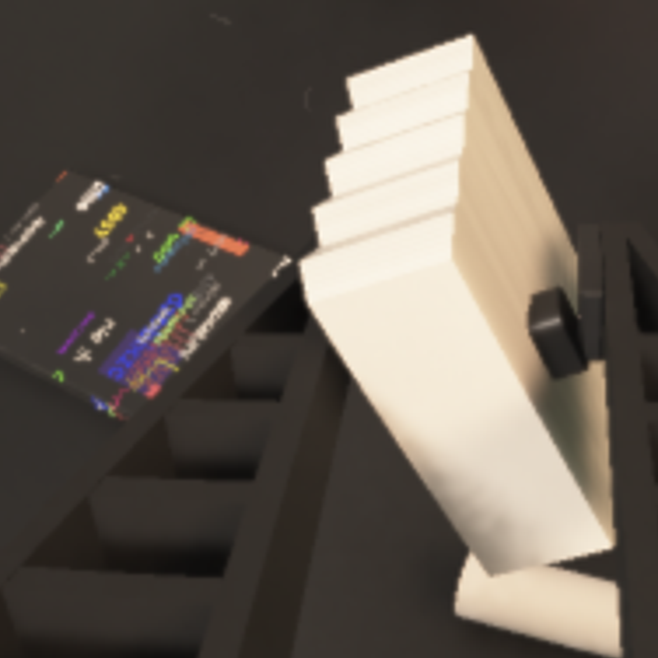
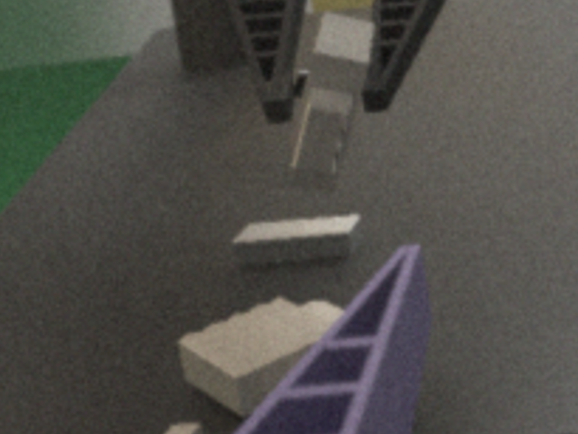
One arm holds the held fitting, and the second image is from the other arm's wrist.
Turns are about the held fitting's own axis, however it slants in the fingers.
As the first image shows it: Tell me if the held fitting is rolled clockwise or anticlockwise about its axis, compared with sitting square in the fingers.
anticlockwise
